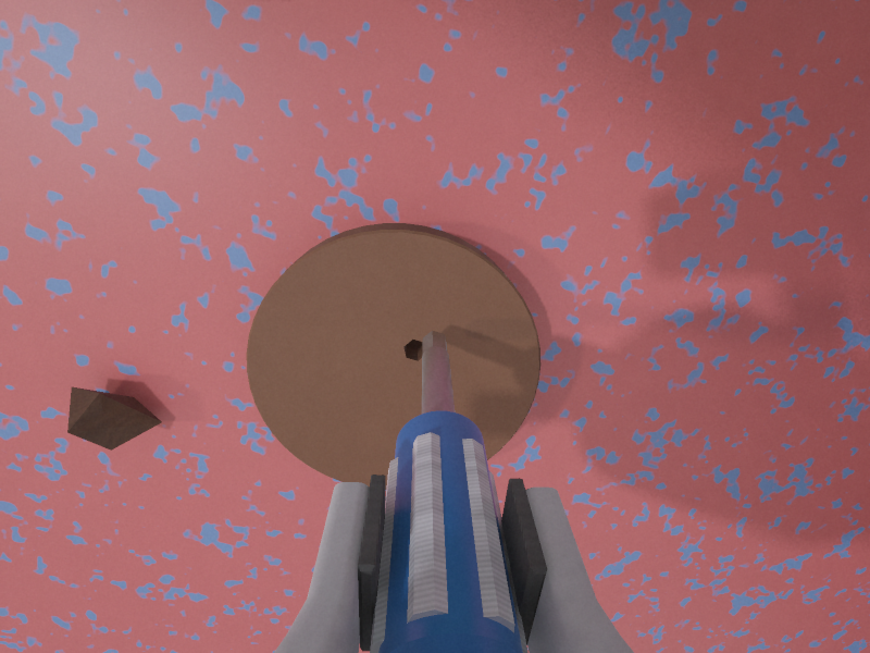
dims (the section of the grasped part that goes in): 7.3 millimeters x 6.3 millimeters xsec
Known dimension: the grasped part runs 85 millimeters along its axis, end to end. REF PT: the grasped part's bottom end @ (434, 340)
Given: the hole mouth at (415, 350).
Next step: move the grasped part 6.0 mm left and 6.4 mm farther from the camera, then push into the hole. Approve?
No. Tilt the grasped part's tail end 2° right and 3° closer to the camera, pivoting on its tip. Then make that move, and guide it straight in.
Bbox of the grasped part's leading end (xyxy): [424, 331, 444, 349]
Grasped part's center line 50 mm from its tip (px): (441, 468)
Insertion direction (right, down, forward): [-0.06, -0.38, 0.92]

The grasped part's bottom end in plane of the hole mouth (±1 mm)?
No
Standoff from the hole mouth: 8.5 mm
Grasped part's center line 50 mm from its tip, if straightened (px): (451, 455)
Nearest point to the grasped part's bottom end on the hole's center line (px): (416, 362)
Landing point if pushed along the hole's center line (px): (433, 329)
